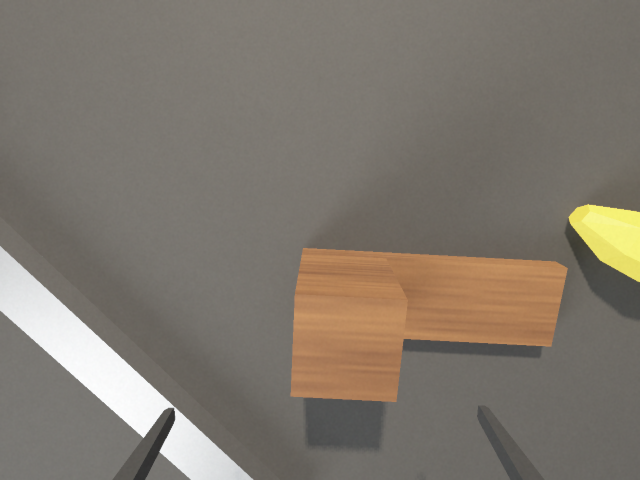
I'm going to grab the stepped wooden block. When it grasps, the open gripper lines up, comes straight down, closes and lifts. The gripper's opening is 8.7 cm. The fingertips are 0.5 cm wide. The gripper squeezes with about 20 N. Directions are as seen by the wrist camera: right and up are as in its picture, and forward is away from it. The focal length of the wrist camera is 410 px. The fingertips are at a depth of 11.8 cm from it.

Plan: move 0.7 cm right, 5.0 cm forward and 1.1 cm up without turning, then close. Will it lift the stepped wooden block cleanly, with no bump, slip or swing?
Yes

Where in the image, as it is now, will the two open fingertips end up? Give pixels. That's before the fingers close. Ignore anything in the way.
(234, 335) and (447, 333)

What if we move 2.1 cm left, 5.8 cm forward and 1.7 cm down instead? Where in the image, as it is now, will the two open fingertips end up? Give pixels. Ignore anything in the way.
(172, 396) and (375, 394)

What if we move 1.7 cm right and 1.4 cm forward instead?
(243, 394) and (513, 392)

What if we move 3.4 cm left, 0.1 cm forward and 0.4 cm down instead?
(57, 425) and (358, 423)

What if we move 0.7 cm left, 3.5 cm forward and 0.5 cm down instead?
(189, 387) and (423, 385)

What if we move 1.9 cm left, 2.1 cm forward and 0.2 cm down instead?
(141, 391) and (397, 389)
